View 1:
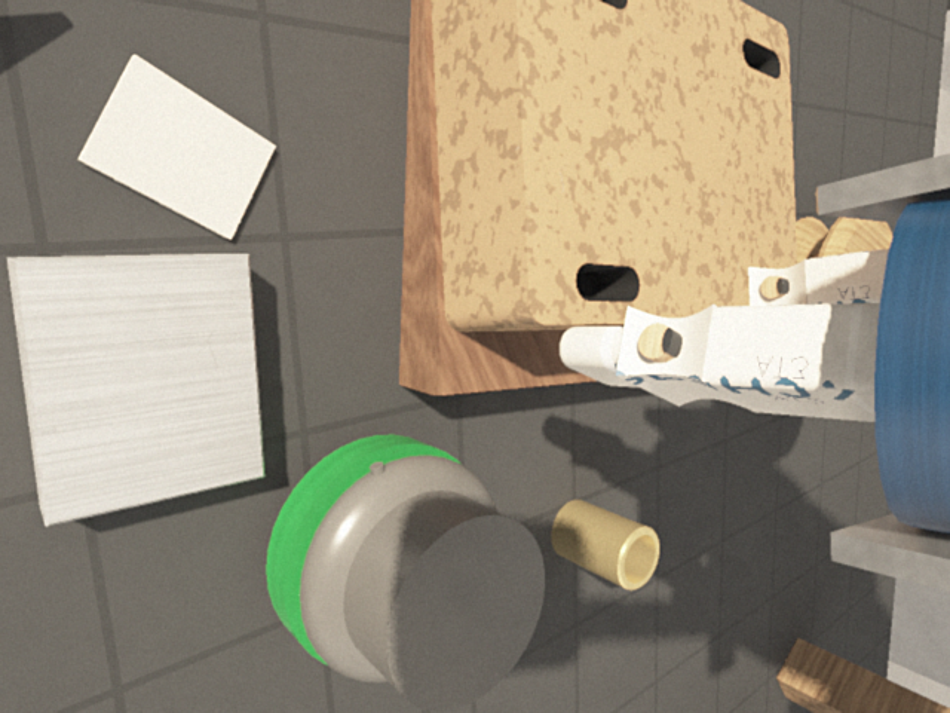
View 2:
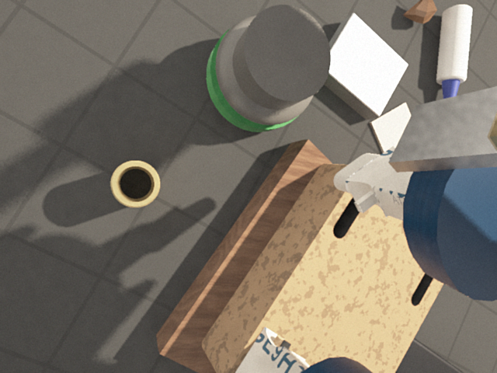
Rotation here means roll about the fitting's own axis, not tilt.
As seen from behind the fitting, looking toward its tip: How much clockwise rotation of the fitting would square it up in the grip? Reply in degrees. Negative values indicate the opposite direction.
-18

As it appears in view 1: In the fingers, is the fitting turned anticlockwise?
no

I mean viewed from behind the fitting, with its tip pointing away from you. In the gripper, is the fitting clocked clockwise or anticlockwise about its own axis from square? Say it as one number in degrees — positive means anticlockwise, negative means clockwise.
-18
